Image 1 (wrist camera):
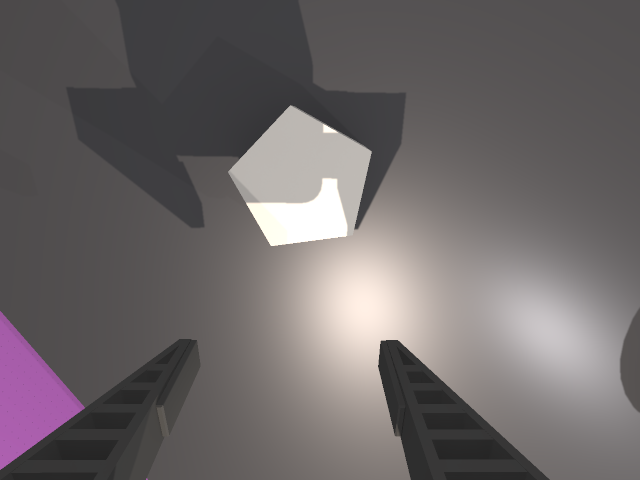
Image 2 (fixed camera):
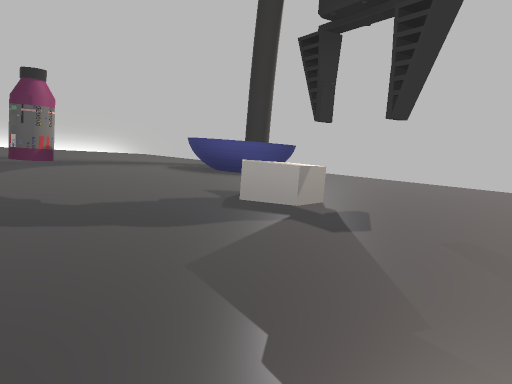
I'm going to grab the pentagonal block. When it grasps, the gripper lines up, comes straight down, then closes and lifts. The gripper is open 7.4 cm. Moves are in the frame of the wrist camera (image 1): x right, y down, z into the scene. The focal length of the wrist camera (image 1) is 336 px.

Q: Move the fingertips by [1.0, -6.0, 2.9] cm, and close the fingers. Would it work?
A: Yes

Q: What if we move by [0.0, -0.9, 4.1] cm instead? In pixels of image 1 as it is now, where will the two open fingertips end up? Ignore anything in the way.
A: [227, 309] and [365, 310]

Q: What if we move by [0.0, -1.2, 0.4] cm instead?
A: [202, 322] and [377, 323]

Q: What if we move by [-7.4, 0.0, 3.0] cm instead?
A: [73, 332] and [222, 333]

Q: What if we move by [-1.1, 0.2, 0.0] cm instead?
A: [171, 356] and [351, 357]
